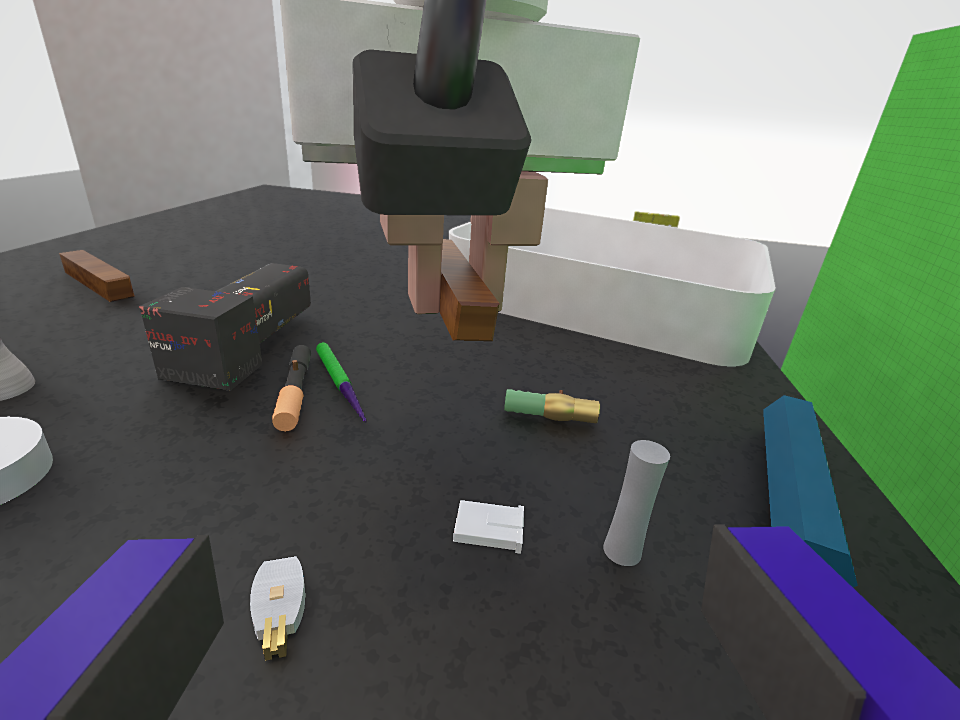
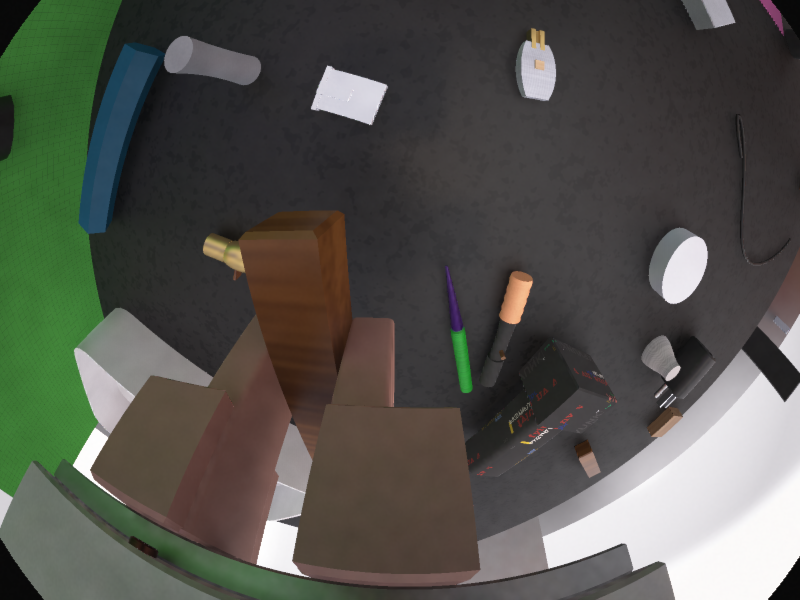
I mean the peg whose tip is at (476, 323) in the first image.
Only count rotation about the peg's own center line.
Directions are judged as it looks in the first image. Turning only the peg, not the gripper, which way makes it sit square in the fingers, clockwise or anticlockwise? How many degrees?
4° anticlockwise
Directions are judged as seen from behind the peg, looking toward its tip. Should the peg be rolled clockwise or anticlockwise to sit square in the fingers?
clockwise
